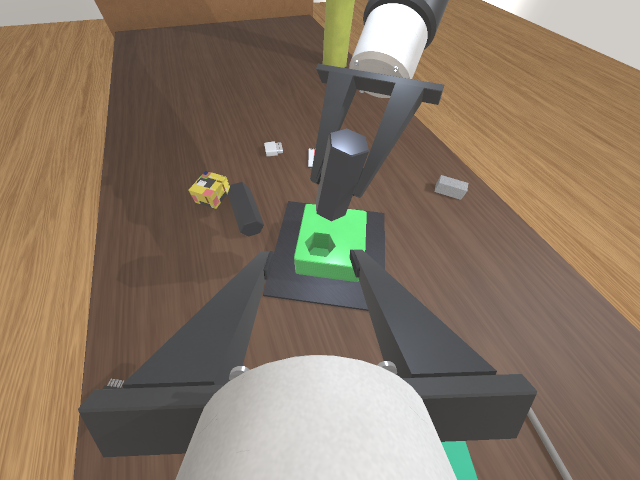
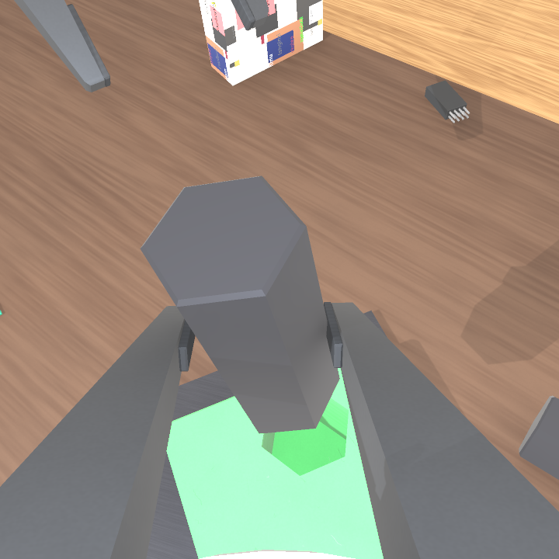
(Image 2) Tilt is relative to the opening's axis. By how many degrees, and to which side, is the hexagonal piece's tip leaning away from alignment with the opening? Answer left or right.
6 degrees, right

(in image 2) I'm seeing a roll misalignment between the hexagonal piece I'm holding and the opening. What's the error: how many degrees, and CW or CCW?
20° CW

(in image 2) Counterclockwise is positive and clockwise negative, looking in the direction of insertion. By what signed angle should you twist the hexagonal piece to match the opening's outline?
+20°

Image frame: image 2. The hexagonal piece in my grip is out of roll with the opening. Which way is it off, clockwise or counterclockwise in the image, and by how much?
Clockwise, by 20°.

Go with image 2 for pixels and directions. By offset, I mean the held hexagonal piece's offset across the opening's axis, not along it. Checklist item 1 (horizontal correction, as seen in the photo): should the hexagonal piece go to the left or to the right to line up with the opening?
Right

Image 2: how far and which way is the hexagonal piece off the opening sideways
5.3 mm left

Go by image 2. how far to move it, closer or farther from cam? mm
farther, 8.0 mm

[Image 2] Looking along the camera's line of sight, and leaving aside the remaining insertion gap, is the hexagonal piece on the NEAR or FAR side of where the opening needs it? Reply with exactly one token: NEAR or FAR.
NEAR

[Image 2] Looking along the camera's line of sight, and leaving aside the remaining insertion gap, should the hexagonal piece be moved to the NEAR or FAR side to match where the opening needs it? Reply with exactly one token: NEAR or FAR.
FAR

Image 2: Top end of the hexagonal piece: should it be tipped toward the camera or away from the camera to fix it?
away

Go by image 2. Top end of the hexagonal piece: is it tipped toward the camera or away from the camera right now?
toward
